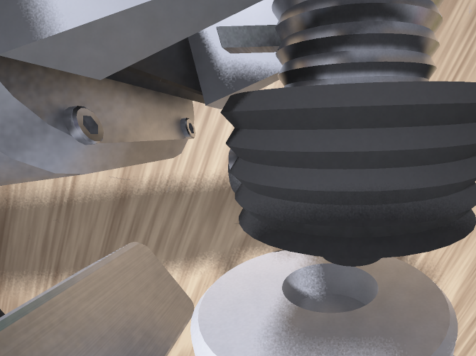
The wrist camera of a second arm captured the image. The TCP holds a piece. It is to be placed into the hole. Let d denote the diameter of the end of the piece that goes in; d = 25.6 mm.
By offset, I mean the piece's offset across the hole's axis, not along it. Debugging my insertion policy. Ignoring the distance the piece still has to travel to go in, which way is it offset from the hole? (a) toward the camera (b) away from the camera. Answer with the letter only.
a

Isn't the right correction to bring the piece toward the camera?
No
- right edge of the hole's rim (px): [378, 285]

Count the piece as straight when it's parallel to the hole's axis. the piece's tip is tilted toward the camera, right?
no

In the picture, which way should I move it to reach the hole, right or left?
left

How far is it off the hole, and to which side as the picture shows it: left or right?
5.5 mm to the right
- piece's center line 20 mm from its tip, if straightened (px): [354, 167]
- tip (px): [351, 250]
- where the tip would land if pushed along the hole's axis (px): [350, 292]
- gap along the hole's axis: 12.0 mm
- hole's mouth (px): [330, 284]
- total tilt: 4°
